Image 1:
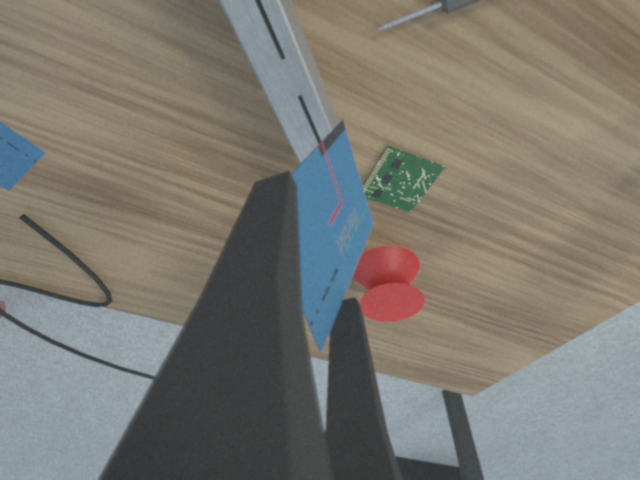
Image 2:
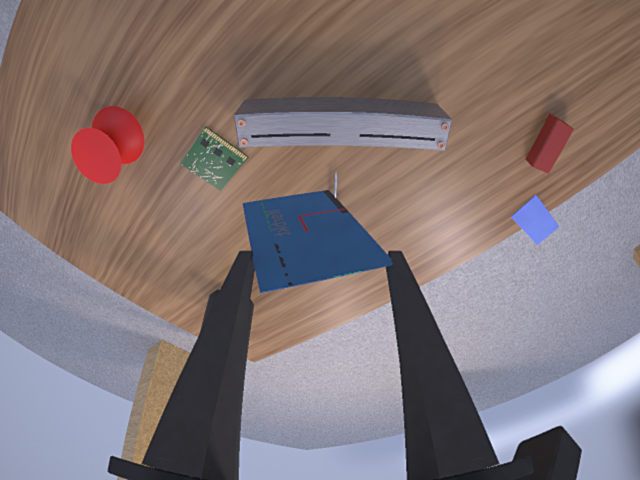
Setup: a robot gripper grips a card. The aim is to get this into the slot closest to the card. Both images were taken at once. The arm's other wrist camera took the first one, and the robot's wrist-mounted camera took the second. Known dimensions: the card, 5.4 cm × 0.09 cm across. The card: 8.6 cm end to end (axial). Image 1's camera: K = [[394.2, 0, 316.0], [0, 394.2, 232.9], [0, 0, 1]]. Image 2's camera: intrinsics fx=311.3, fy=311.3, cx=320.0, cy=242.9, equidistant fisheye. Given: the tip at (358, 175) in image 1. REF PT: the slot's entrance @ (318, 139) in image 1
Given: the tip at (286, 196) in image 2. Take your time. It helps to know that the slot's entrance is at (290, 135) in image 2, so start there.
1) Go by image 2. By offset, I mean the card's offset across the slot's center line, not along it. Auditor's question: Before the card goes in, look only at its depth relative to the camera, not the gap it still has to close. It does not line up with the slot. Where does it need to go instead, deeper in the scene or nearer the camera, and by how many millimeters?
Nearer the camera, 19.9 mm
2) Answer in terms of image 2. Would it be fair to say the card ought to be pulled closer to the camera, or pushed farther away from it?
pulled
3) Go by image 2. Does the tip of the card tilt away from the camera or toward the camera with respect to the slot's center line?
away
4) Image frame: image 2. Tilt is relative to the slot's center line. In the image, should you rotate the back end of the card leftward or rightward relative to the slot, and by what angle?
Leftward, 13.6°
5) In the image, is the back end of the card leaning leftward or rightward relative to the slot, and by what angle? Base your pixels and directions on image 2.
Rightward, 13.6°
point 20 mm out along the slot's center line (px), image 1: (318, 158)
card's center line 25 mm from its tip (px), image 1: (344, 198)
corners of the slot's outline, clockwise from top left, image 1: (297, 96), (301, 94), (336, 175), (332, 176)
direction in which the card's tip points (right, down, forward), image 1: [0.32, -0.51, 0.80]
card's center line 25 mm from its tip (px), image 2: (295, 212)
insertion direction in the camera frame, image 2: [0.00, -0.70, 0.72]
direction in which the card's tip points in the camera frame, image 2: [-0.29, -0.48, 0.83]
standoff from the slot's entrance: 45.4 mm
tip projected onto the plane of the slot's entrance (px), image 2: (291, 160)
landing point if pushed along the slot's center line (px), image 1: (352, 127)
